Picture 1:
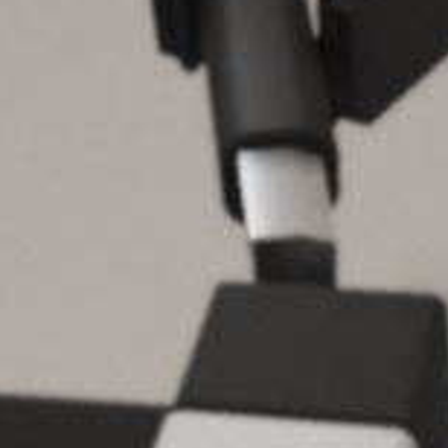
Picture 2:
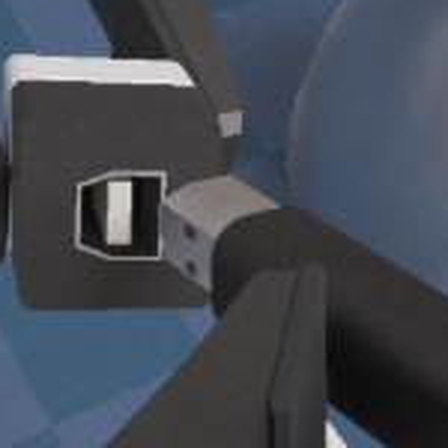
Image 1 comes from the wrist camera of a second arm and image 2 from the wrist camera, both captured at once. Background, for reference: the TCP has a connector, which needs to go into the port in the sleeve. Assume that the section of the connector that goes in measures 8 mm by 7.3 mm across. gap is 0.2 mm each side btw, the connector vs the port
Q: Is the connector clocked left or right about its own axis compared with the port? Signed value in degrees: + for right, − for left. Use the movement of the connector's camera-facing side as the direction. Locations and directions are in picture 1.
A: 6
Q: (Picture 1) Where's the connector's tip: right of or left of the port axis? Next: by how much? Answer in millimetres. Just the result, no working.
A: 6.3 mm left
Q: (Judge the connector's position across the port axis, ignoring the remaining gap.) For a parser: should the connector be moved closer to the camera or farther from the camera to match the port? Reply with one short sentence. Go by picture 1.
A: It should be moved farther from the camera.
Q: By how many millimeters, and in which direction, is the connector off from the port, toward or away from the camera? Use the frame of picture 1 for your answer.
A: 0.8 mm toward the camera
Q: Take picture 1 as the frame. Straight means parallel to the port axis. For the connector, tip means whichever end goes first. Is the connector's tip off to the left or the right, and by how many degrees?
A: The right, 18°
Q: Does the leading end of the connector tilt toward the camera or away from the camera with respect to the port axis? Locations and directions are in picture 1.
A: toward
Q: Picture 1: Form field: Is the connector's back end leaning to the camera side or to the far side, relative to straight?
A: The back end leans 7° to the far side.
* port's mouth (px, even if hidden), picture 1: [341, 373]
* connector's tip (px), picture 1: [295, 270]
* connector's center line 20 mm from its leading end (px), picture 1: [272, 130]
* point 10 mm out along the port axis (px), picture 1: [364, 290]
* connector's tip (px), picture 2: [195, 221]
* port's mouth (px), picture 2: [120, 216]
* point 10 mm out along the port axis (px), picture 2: [134, 252]
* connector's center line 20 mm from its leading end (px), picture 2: [311, 299]
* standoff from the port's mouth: 9.0 mm
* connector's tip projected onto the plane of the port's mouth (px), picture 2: [179, 190]
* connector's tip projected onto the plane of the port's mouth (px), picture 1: [271, 346]
